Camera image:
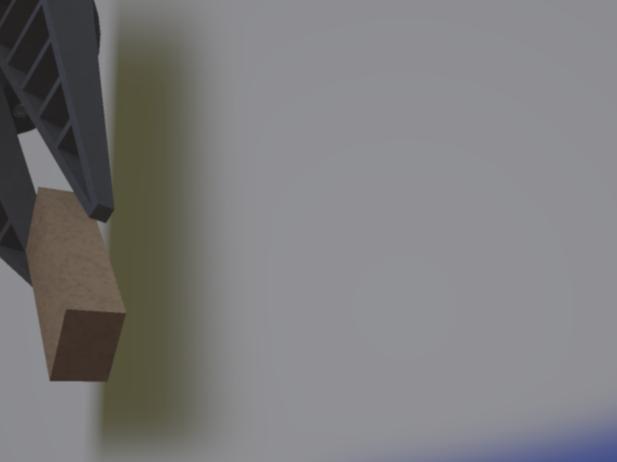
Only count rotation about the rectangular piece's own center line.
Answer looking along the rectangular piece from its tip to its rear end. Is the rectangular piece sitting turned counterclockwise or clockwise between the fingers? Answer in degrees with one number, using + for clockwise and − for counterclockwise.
-17
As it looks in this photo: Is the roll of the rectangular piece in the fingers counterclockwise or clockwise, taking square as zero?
Counterclockwise
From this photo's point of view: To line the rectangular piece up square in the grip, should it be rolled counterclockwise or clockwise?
Clockwise
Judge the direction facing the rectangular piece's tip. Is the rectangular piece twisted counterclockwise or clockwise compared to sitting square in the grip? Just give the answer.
Counterclockwise
